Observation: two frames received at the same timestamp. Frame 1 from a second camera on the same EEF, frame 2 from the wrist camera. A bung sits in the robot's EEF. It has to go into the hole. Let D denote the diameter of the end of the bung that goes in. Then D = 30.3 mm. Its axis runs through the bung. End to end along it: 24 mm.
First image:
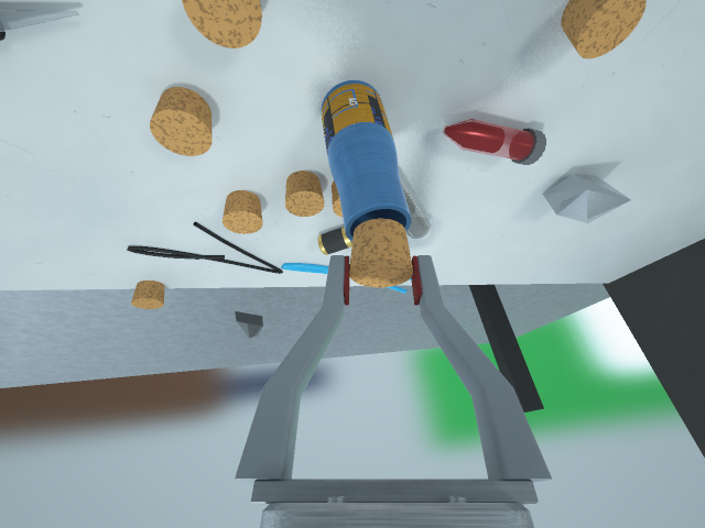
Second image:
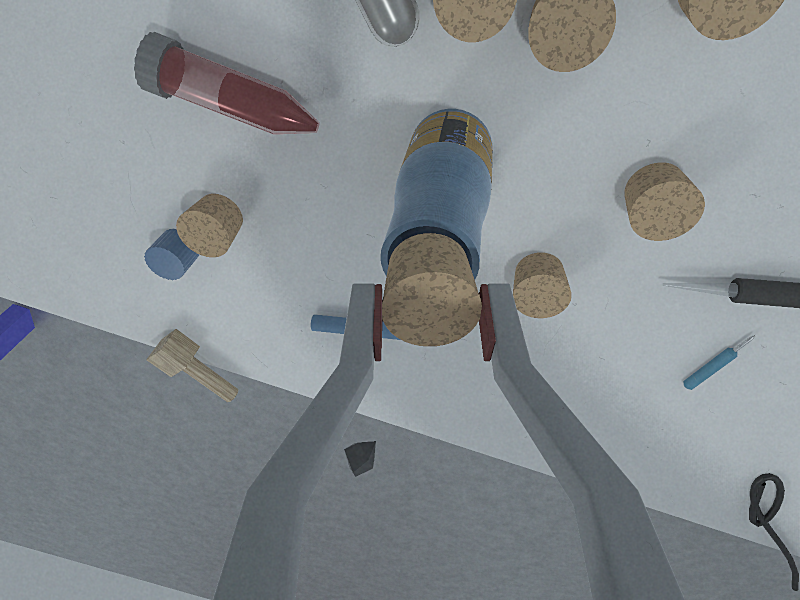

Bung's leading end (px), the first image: x=379, y=234
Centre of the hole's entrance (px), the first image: x=378, y=227
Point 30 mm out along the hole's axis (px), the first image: x=389, y=276
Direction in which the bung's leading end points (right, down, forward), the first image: [0.00, -0.88, 0.48]
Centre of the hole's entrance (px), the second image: x=429, y=262
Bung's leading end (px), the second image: x=428, y=266
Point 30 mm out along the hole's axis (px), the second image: x=418, y=318
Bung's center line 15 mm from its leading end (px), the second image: x=430, y=293
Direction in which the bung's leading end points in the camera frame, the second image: [0.00, -0.66, 0.75]
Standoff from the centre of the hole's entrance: 3.8 mm
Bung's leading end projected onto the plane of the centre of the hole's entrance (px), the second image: x=429, y=260
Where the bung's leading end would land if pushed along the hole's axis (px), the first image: x=378, y=228
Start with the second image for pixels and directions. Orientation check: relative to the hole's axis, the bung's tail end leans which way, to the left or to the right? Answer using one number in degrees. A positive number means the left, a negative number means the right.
-9
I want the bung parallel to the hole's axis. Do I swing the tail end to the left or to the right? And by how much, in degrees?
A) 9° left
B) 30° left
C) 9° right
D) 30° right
A
